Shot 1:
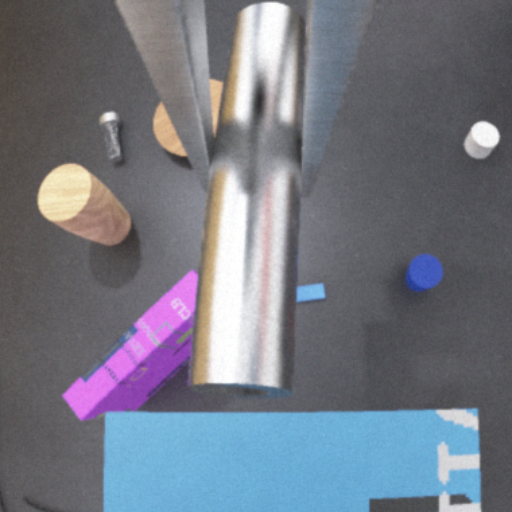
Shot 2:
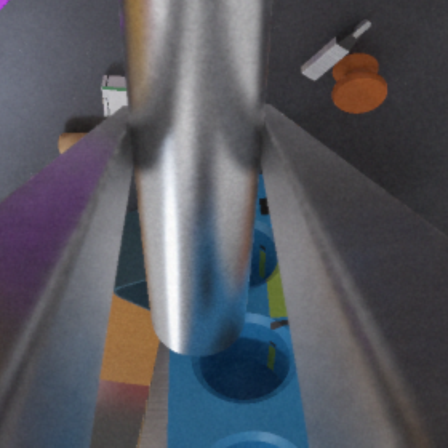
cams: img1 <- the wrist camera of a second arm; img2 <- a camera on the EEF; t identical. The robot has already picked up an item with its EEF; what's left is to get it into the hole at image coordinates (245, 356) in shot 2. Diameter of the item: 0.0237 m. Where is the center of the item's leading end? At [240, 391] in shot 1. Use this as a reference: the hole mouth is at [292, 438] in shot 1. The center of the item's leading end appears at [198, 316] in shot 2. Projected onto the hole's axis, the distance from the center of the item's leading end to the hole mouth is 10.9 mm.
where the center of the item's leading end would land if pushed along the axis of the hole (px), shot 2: [200, 336]
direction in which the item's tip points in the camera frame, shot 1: [-0.04, 0.98, -0.20]
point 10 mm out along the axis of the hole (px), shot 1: [292, 390]
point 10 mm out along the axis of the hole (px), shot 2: [245, 339]
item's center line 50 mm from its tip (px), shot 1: [253, 195]
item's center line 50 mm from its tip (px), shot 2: [197, 185]
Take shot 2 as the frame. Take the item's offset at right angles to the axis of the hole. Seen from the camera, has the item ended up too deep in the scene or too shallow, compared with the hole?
Too deep
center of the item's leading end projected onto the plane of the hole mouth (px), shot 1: [240, 440]
